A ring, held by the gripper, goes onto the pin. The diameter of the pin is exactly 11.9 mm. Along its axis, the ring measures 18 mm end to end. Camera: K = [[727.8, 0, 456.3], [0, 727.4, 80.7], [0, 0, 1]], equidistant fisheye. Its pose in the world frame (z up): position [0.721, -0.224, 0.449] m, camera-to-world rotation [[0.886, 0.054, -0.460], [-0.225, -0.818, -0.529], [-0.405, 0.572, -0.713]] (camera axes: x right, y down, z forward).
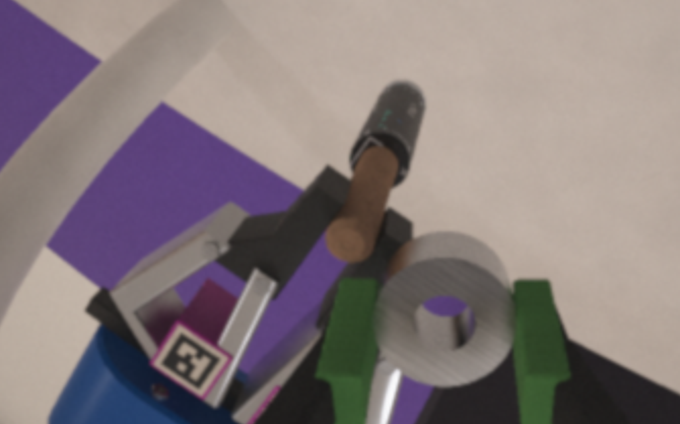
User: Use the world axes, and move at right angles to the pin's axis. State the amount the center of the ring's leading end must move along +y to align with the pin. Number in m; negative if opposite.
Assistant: 0.0118
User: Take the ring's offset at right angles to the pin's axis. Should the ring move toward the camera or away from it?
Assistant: toward
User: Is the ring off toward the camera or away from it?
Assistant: away
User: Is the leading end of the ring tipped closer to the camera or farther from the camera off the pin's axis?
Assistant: farther
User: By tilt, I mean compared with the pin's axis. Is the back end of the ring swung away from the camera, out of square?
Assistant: No
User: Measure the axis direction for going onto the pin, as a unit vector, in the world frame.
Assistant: [-0.43, -0.33, -0.84]
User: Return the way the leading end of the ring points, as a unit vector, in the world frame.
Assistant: [-0.46, -0.45, -0.76]
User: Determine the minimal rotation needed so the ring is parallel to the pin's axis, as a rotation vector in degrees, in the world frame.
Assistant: [7, -3, -2]
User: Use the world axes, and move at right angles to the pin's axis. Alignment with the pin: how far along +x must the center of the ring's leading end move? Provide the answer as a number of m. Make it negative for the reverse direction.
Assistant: -0.0204
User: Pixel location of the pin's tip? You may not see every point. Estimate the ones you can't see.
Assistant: (348, 244)
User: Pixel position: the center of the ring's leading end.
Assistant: (445, 291)
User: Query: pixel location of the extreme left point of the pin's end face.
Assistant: (332, 240)
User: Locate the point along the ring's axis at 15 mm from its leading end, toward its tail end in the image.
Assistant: (444, 318)
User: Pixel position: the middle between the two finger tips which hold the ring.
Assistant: (445, 305)
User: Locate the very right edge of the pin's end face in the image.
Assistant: (364, 247)
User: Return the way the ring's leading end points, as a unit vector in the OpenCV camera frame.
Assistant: [0.00, -0.09, 1.00]
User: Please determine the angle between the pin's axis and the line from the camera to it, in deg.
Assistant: 28°
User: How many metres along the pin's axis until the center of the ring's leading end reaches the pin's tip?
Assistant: 0.0083 m
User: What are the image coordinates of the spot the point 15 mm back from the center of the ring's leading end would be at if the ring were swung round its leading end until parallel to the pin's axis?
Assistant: (442, 327)
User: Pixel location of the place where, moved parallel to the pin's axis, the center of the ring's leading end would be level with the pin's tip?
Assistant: (447, 274)
